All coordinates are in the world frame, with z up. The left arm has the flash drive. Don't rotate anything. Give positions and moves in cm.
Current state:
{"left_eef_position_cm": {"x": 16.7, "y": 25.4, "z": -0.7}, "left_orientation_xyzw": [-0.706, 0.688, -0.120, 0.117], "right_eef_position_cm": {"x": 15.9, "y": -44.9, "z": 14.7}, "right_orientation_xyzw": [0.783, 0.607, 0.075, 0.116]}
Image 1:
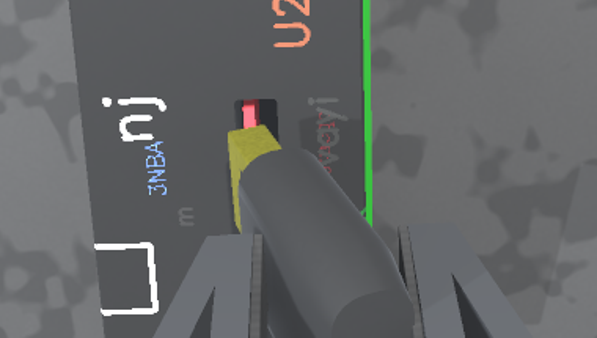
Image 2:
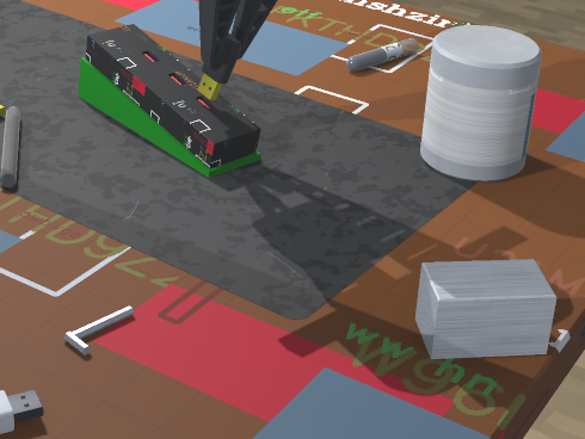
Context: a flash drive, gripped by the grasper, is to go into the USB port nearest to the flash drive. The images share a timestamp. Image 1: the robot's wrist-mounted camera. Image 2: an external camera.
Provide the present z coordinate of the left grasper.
-0.7
